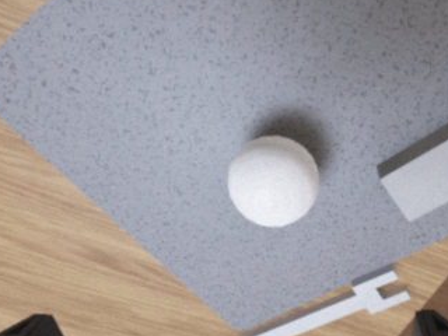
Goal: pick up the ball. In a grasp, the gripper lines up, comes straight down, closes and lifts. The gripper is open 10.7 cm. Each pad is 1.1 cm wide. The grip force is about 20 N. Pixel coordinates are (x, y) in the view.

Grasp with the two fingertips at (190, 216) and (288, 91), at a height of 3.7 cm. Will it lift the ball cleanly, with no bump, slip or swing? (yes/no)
no
